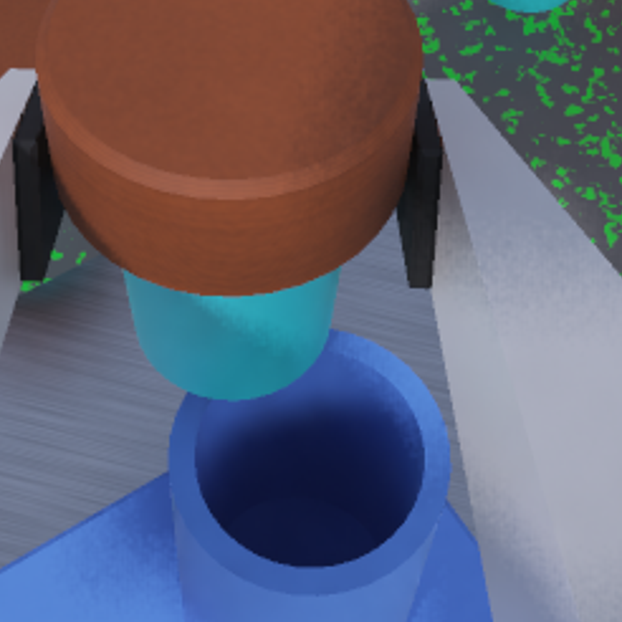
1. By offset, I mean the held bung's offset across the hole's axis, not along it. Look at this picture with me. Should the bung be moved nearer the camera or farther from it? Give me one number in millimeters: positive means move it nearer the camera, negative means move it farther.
+13 mm
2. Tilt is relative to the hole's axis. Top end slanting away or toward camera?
away
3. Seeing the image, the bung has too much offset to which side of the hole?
The left
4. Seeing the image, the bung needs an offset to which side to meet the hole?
The right
